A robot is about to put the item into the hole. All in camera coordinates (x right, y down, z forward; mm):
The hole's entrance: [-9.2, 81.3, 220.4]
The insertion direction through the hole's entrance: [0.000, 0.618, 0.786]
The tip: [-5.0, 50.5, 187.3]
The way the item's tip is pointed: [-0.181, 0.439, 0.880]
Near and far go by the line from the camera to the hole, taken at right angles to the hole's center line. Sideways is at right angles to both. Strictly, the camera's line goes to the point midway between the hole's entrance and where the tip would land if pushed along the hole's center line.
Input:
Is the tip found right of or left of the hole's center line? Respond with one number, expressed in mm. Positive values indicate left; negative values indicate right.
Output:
-4.5
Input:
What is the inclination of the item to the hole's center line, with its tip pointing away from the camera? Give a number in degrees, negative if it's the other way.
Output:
+13
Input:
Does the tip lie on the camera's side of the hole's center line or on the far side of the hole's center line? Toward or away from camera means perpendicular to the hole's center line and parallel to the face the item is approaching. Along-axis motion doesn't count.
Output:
far side
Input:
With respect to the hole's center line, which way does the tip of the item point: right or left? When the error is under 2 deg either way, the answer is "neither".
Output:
left
